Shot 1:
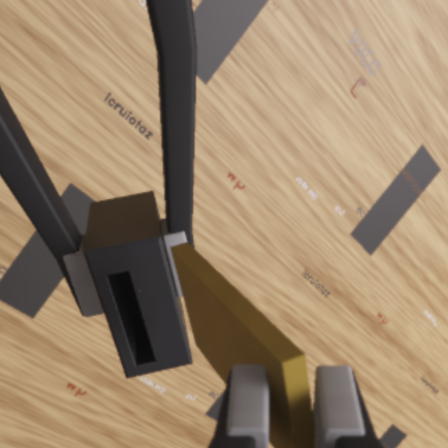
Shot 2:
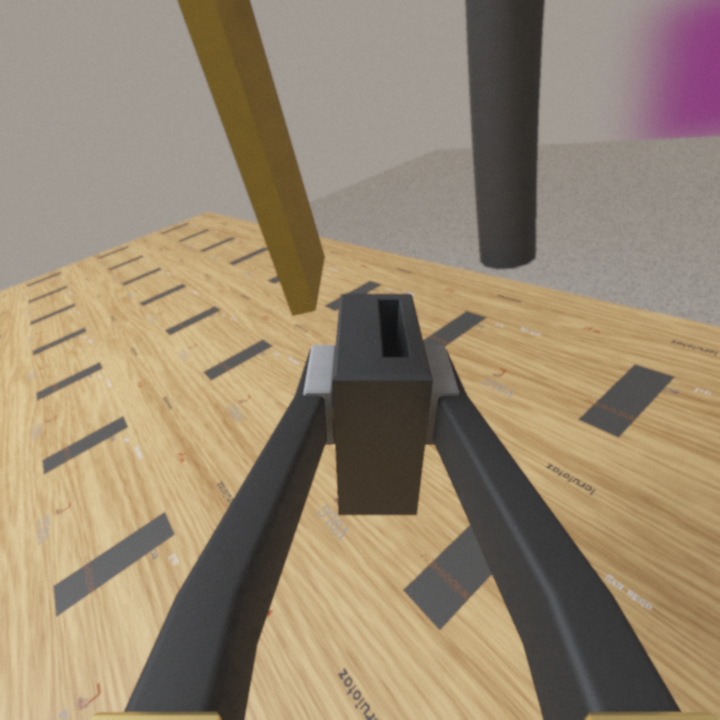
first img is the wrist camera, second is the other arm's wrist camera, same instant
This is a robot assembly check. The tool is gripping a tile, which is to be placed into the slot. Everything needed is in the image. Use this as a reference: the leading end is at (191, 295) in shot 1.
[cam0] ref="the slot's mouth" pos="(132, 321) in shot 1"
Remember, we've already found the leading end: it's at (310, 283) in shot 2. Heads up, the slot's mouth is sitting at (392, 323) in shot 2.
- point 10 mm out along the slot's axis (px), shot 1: (132, 334)
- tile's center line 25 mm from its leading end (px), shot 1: (218, 327)
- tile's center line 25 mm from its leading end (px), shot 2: (279, 185)
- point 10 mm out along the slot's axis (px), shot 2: (393, 294)
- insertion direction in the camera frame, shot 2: [0.00, 0.83, 0.55]
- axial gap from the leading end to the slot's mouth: 20 mm
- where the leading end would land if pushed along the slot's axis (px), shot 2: (315, 347)
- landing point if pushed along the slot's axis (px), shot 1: (186, 272)
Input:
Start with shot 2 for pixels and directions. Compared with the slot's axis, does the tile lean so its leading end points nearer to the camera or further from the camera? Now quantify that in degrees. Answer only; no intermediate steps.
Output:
1 deg nearer
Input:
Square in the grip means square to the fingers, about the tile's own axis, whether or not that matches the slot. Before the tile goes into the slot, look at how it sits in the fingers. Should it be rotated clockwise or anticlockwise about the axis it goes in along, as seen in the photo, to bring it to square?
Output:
It should be rotated clockwise.
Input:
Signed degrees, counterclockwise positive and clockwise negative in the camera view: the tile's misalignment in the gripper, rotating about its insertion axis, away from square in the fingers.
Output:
10°
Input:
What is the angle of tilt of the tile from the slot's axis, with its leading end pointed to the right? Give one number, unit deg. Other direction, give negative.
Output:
13
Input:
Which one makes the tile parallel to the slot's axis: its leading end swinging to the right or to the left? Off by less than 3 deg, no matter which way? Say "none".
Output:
left
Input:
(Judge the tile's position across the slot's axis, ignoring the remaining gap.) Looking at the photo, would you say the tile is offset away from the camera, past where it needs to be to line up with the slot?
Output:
No
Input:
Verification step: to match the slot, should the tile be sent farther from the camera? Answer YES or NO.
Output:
YES
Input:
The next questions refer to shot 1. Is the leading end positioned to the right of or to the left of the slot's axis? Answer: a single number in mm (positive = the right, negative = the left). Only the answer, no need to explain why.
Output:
21
